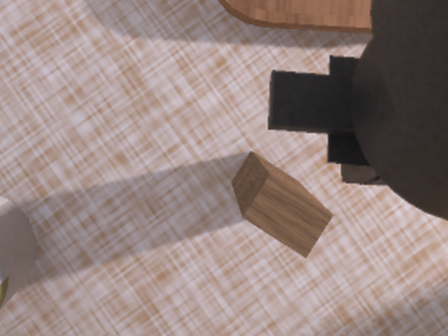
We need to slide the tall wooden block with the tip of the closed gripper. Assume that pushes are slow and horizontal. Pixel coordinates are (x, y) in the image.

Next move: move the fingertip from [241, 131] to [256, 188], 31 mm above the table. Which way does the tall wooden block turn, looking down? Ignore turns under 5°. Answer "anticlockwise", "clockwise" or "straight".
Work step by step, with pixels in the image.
In the image, it goes mostly down.
The center of mass is at [274, 195]. Projected to the push's height, it's at [269, 188].
The push's line passes left of the center of mass.
Pushing down, left of the center of mass, turns it counterclockwise.
Answer: anticlockwise
